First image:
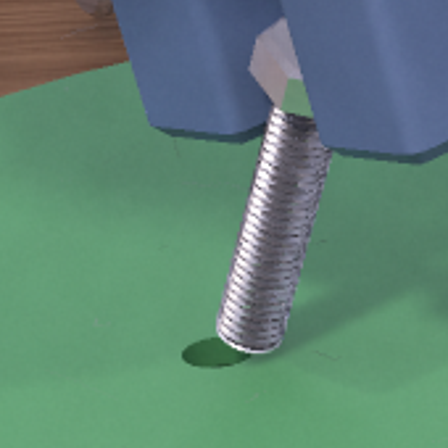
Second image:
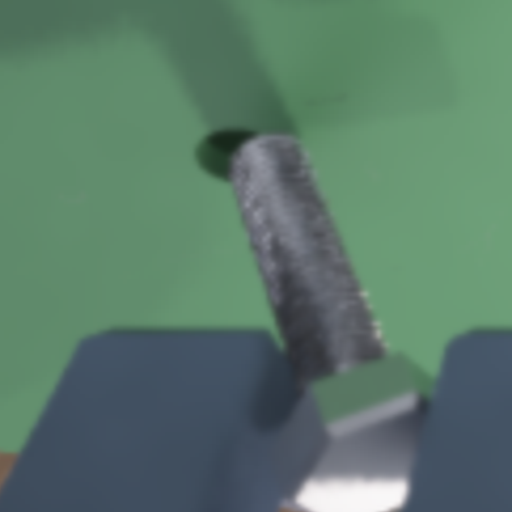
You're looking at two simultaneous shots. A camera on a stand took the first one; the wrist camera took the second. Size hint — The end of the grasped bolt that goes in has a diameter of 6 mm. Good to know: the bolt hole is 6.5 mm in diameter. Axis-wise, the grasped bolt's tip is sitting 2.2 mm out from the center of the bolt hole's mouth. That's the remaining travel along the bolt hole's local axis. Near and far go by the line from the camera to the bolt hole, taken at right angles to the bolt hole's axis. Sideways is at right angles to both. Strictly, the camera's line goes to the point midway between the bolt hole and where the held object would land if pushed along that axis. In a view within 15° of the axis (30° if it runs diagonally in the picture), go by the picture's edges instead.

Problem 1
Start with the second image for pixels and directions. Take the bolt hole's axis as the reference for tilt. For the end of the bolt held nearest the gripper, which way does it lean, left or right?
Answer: right
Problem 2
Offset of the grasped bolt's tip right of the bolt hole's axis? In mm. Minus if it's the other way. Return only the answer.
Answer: 2.2
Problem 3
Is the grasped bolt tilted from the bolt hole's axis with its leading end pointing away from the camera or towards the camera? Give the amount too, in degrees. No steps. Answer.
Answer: Away, 15°
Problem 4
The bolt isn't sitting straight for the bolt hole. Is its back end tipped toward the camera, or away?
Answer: Toward
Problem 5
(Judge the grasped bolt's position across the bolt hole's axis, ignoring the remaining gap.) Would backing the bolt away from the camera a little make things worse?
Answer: No
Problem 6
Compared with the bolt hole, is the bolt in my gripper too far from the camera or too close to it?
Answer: It's too close to the camera.
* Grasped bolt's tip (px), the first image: [248, 333]
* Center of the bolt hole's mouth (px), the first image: [219, 351]
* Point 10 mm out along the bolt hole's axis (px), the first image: [202, 247]
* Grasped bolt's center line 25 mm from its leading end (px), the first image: [307, 109]
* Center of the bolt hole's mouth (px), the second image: [238, 156]
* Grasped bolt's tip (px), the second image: [267, 162]
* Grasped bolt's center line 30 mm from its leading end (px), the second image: [370, 446]
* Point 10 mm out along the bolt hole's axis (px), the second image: [208, 258]
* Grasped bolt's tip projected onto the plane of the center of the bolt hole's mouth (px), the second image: [273, 141]
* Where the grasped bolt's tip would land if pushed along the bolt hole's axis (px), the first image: [252, 356]
